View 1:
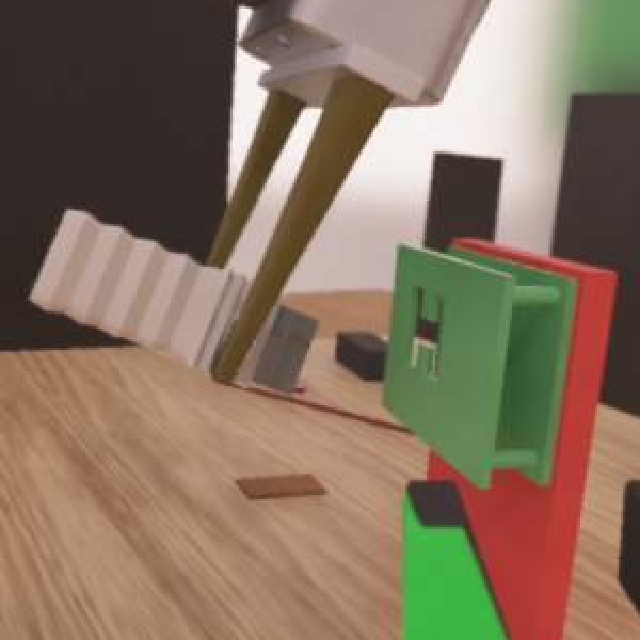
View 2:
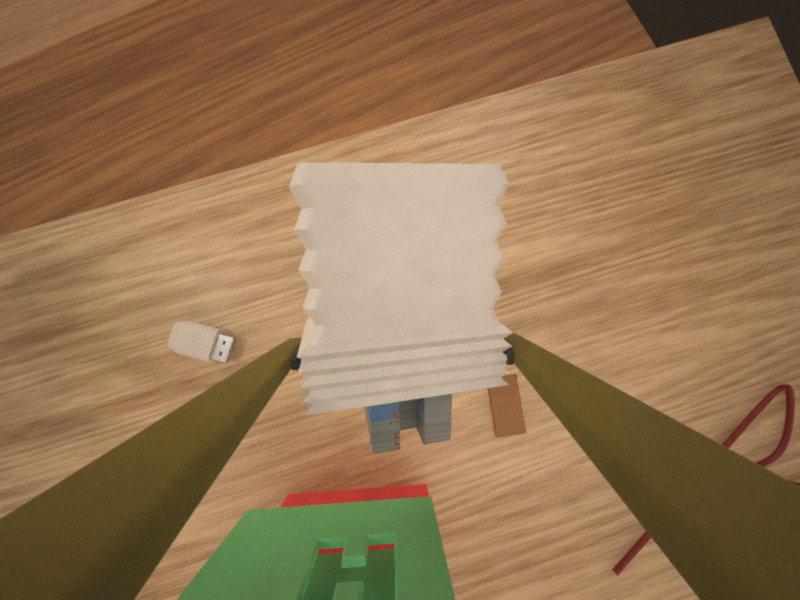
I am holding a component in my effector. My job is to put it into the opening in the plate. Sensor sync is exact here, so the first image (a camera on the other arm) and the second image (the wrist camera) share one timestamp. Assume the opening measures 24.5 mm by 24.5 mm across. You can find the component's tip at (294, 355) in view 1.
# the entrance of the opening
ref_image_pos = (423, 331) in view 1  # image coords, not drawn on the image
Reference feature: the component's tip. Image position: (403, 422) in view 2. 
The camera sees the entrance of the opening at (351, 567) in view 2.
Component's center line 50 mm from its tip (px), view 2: (399, 276)
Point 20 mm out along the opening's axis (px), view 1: (361, 330)
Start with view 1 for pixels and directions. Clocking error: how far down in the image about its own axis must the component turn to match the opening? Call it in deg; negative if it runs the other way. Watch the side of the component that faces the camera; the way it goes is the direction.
10.2
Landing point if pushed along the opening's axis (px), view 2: (410, 533)
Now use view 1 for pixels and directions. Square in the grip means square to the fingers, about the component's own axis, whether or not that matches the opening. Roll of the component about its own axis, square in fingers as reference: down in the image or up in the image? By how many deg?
Up, 12.1°
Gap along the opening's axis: 35.0 mm
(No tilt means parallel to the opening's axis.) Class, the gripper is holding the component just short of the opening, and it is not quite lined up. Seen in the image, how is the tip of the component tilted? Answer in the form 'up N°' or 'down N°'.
down 19.9°
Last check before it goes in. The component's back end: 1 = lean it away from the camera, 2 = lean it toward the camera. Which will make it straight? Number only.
1
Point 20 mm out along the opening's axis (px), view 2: (348, 493)
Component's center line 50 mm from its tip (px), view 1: (142, 295)
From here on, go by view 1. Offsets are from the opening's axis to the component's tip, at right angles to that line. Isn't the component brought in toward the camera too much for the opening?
No
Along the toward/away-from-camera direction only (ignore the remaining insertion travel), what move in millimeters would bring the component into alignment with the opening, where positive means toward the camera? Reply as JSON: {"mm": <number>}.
{"mm": 19.8}
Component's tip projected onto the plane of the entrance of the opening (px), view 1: (397, 357)
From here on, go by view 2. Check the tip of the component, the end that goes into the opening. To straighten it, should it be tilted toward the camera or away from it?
Toward the camera
